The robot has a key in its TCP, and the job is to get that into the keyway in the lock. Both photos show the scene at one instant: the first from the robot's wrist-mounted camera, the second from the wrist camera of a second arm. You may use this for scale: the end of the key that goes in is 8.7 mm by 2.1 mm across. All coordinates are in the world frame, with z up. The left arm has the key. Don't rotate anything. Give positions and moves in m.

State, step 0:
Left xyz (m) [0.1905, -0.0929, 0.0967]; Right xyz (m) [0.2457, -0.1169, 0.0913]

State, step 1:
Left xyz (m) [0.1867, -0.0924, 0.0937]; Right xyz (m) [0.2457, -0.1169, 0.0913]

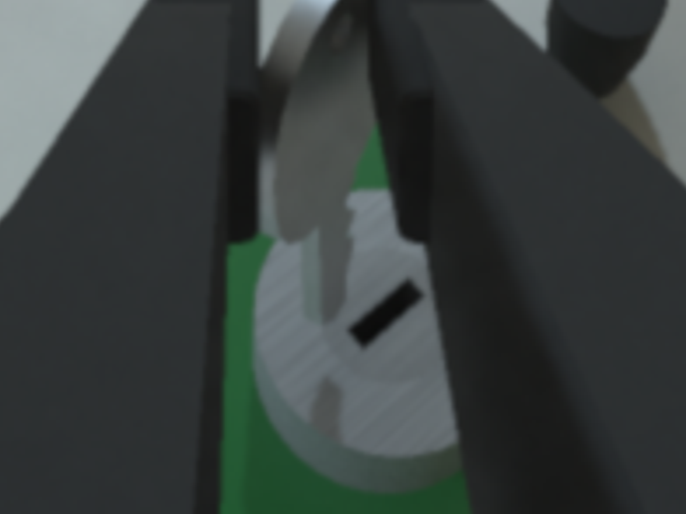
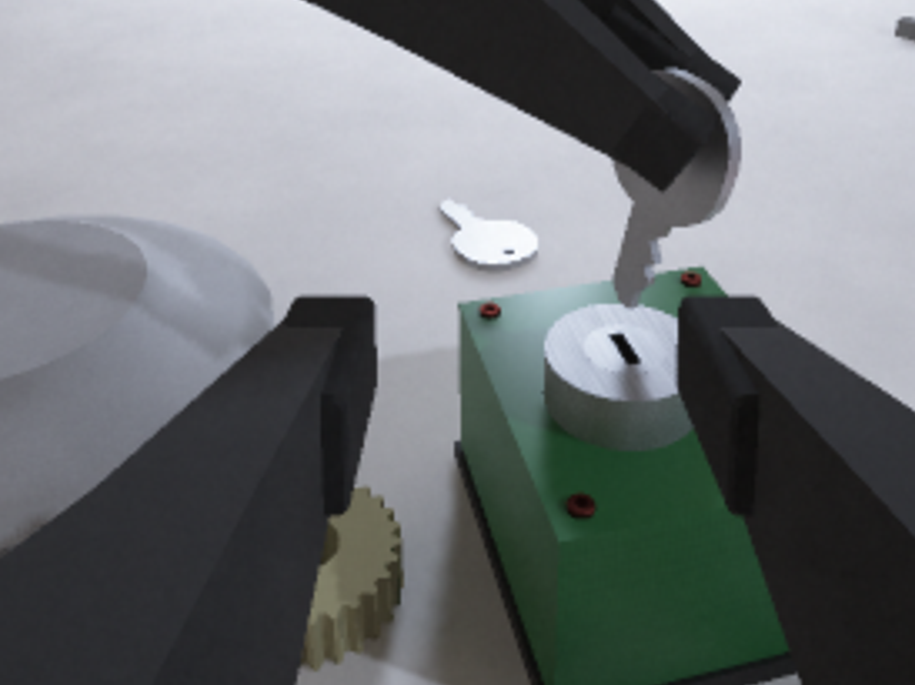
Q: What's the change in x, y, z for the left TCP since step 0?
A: [-0.0038, 0.0005, -0.0030]
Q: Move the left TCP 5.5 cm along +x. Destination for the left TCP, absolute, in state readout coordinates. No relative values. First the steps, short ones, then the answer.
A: Now at [0.1867, -0.0924, 0.0937]
Move by [0.0550, 0.0000, 0.0000]
x: 0.1867 + 0.0550 = 0.2417
y: -0.0924 + 0.0000 = -0.0924
z: 0.0937 + 0.0000 = 0.0937
=> [0.2417, -0.0924, 0.0937]
